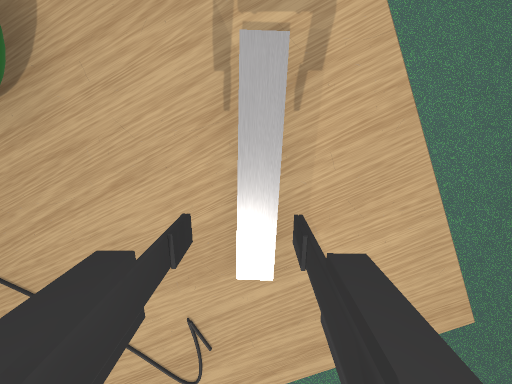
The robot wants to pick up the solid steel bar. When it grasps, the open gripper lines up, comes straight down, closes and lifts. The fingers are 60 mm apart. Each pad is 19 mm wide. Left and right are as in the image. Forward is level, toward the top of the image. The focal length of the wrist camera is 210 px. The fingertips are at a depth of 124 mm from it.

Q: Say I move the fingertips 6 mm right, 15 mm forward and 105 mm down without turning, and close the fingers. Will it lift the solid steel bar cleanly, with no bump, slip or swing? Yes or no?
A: Yes

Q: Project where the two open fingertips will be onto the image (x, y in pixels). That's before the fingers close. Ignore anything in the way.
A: [227, 172] and [284, 172]

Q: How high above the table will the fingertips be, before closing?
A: 9 mm

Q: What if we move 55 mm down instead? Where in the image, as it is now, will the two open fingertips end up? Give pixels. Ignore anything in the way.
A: [212, 200] and [283, 200]

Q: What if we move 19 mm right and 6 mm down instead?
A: [225, 223] and [322, 224]

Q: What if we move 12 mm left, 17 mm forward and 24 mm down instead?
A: [184, 189] and [271, 190]

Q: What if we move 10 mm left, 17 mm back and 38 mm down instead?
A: [195, 227] and [271, 228]
